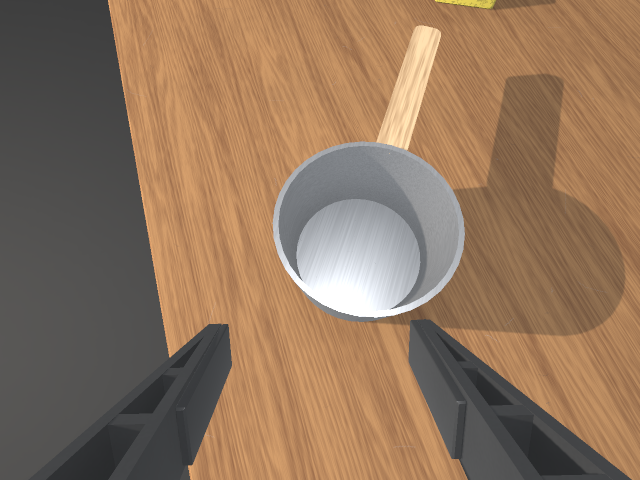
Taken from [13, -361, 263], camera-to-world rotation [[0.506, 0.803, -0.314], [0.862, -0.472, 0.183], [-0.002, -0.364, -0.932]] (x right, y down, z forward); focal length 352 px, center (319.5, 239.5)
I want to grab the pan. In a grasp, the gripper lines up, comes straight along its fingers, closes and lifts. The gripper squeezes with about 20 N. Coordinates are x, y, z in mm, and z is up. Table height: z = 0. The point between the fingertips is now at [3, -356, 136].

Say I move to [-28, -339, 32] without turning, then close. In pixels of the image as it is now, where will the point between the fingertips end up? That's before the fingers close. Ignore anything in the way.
[319, 300]

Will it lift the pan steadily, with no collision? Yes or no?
No

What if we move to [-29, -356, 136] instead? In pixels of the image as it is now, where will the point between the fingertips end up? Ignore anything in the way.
[276, 266]

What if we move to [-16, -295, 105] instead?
[410, 244]
